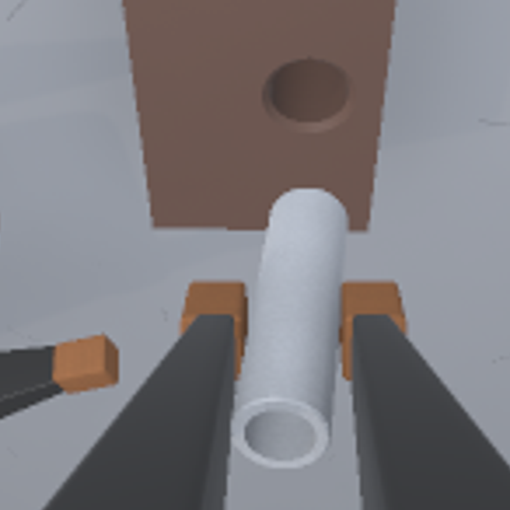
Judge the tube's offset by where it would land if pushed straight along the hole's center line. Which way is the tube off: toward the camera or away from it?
Away from the camera, 3 mm.
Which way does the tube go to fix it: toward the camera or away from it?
Toward the camera, 3 mm.
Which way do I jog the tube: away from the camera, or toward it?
toward
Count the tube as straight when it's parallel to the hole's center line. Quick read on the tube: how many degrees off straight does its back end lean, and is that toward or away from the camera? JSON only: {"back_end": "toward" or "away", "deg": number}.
{"back_end": "toward", "deg": 13.3}
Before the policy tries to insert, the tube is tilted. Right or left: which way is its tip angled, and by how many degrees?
Right, 4.5 degrees
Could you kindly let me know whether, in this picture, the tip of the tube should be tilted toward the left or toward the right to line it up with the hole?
The tip should be tilted toward the left.
